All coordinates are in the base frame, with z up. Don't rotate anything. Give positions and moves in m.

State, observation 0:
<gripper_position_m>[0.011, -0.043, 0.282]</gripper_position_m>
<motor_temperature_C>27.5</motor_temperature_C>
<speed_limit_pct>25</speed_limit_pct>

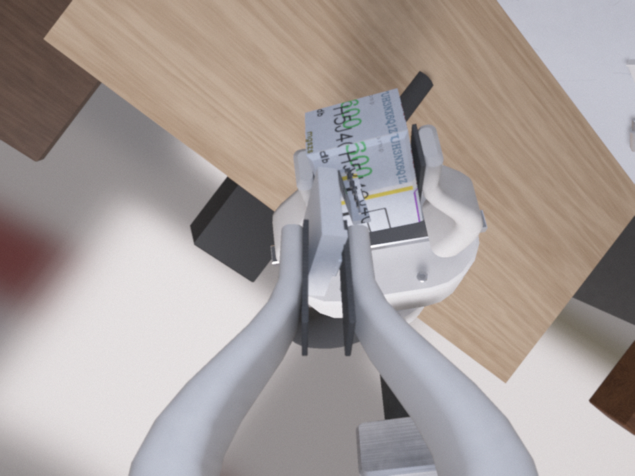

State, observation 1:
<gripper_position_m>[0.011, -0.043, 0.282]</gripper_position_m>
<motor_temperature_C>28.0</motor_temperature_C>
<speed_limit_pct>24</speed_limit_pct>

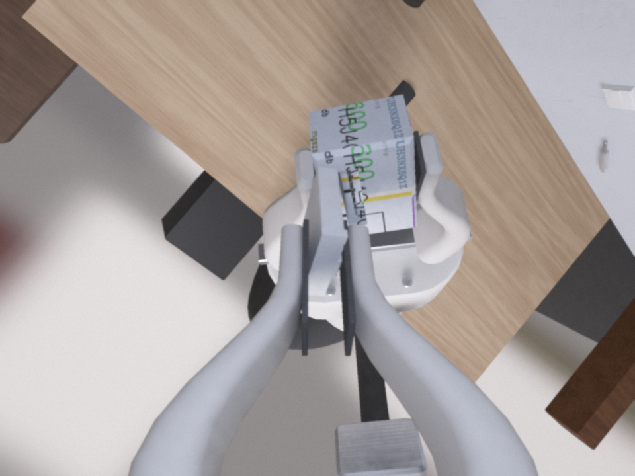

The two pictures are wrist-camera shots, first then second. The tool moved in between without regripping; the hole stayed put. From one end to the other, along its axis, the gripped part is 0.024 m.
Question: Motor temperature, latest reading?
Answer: 28.0 C

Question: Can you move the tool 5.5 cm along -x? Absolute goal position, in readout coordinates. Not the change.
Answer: [-0.044, -0.043, 0.282]
